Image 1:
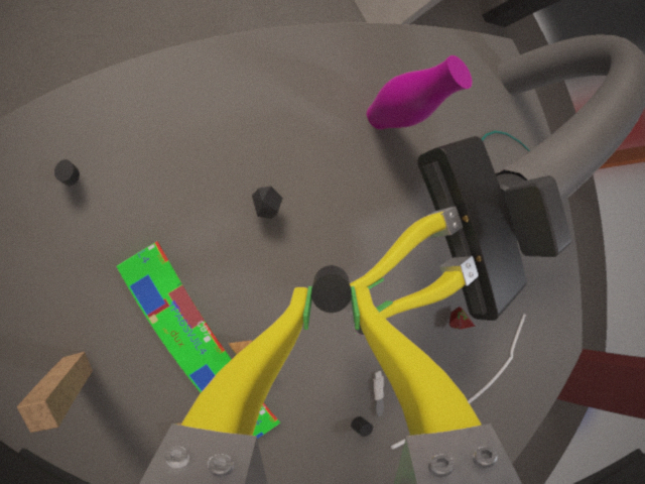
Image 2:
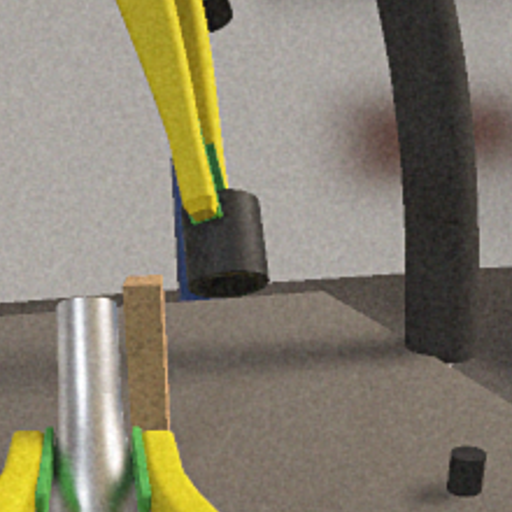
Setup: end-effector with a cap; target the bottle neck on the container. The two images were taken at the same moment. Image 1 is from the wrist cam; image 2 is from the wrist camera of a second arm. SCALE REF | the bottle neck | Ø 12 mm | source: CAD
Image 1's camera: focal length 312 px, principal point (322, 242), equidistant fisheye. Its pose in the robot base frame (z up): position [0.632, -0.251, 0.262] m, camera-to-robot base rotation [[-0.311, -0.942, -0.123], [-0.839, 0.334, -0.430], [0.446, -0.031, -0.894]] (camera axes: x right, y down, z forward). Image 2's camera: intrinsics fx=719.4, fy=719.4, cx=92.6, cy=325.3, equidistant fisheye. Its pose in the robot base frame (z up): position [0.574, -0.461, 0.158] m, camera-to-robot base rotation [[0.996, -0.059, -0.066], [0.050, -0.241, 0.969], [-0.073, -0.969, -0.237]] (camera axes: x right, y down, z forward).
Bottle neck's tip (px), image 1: (363, 326)
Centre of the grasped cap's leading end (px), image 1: (331, 282)
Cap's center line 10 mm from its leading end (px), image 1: (331, 288)
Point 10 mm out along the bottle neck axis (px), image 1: (365, 334)
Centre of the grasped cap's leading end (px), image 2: (228, 285)
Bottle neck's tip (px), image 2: (86, 305)
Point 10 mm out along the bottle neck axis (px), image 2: (84, 258)
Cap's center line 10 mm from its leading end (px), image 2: (224, 242)
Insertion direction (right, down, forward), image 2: [0.04, 0.96, -0.27]
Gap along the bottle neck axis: 5.1 mm
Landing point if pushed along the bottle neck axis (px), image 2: (231, 309)
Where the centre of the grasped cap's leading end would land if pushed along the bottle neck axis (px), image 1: (331, 279)
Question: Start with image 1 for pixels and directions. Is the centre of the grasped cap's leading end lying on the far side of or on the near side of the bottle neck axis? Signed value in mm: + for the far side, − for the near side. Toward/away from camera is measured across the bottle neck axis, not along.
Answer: -27.9
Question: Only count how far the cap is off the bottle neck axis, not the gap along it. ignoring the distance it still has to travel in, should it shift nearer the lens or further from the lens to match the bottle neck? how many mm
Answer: further from the lens, 27.9 mm
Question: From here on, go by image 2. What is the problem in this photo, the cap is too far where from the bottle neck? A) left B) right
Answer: B
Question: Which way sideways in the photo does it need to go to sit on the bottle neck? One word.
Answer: left
